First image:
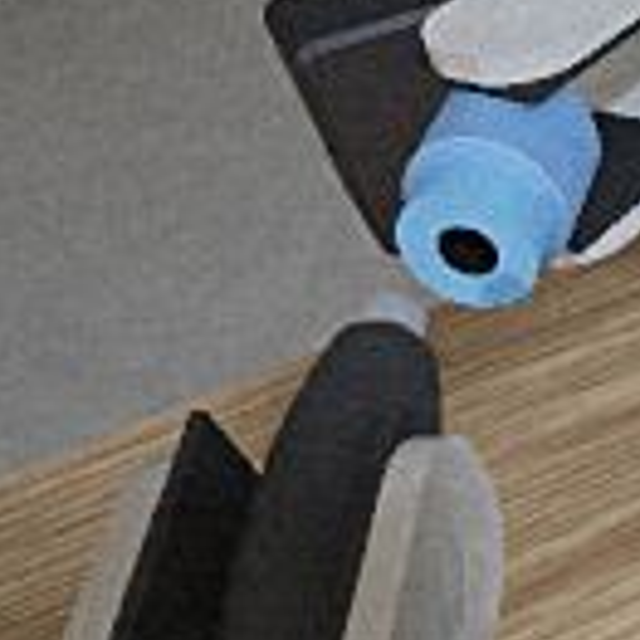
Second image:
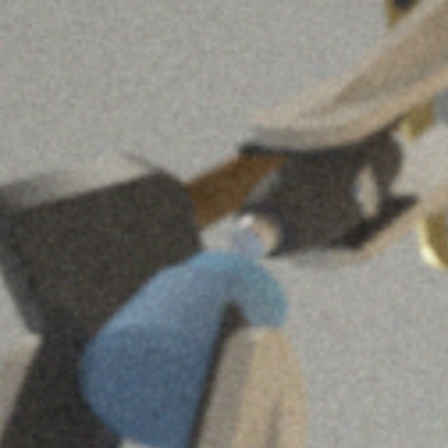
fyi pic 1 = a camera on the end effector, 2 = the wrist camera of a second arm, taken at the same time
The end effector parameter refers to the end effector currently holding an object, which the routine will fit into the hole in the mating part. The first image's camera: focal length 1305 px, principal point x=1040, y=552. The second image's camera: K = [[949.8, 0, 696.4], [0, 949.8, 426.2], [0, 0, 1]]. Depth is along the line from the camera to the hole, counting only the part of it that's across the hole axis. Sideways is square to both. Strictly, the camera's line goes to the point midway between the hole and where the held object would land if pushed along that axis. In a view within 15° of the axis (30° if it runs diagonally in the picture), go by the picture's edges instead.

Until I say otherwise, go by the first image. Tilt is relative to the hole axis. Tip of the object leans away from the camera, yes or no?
No
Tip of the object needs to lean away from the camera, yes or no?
Yes
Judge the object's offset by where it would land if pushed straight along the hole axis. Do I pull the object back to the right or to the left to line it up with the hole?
right
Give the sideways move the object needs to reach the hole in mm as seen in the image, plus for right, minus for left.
+3.0 mm
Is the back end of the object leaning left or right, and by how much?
Right, 9°
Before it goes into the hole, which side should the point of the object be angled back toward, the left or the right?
It should be angled back toward the right.
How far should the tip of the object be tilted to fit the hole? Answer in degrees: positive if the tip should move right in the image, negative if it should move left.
+9°
